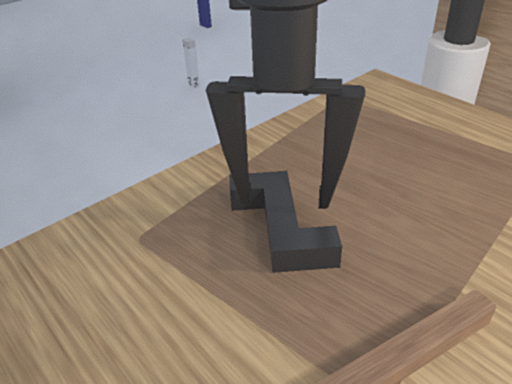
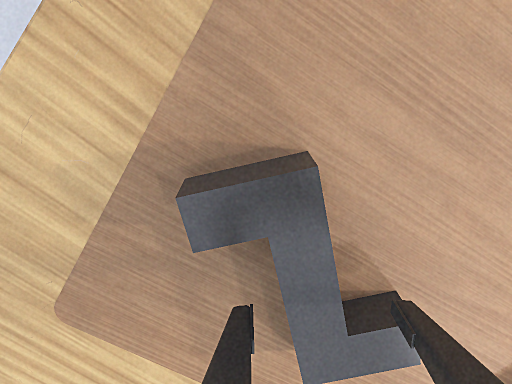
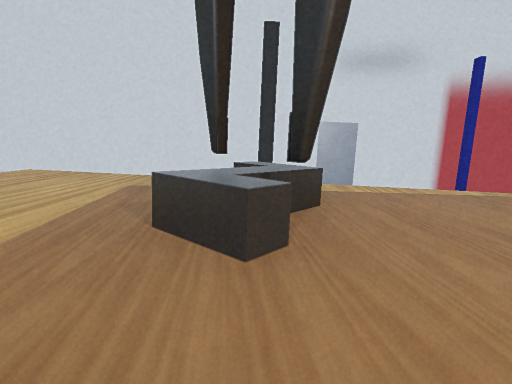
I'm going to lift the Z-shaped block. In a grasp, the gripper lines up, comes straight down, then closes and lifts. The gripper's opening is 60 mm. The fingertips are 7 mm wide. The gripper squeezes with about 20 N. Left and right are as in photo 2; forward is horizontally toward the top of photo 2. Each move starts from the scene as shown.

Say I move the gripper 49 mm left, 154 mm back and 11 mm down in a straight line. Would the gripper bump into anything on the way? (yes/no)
no

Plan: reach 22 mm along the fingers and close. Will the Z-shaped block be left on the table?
No

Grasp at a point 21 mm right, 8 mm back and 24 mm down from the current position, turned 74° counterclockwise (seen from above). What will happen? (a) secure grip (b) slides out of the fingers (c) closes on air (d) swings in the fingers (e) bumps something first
e

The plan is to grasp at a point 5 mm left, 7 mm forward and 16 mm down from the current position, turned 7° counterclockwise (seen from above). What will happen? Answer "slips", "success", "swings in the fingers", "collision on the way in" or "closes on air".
success

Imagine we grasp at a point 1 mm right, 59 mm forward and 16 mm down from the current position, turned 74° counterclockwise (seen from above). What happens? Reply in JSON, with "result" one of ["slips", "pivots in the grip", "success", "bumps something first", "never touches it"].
{"result": "bumps something first"}
